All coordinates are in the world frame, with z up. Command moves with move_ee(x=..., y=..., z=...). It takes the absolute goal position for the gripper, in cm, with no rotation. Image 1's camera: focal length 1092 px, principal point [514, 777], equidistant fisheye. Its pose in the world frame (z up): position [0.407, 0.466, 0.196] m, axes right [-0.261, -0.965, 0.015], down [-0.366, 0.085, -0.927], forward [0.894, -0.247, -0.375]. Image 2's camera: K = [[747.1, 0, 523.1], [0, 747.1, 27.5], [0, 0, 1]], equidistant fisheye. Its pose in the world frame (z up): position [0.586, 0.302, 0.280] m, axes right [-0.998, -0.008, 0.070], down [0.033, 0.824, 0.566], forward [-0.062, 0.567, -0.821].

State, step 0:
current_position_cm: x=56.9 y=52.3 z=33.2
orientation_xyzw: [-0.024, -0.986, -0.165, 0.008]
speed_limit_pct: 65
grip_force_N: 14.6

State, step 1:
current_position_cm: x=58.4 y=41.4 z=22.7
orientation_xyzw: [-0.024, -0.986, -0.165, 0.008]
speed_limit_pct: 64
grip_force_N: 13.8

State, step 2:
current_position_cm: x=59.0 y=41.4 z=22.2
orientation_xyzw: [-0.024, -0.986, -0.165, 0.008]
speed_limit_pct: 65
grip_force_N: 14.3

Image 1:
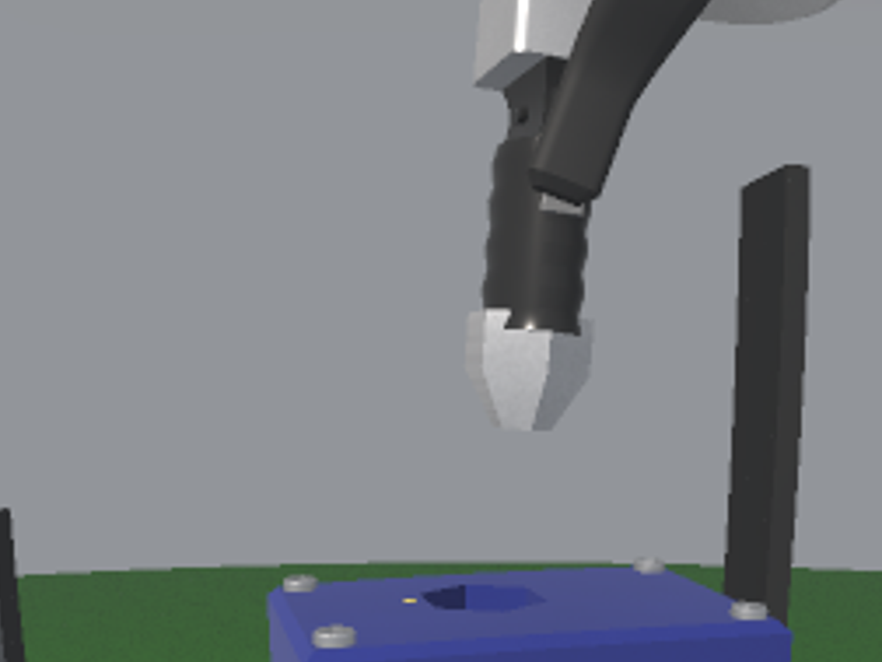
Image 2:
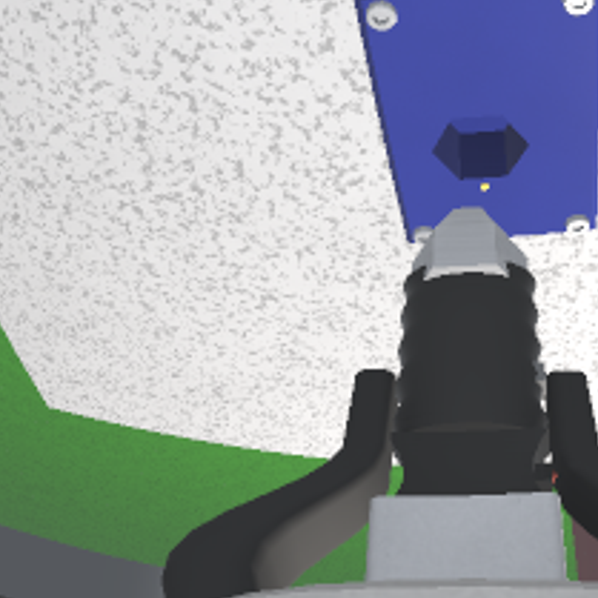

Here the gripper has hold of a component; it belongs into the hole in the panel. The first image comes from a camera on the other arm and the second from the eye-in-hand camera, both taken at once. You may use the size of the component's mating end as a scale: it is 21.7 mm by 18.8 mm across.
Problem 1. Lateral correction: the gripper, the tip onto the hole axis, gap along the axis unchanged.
move_ee(x=58.7, y=42.1, z=22.2)

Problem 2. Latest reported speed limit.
65%

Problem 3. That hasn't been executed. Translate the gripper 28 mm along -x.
move_ee(x=56.2, y=41.4, z=22.2)
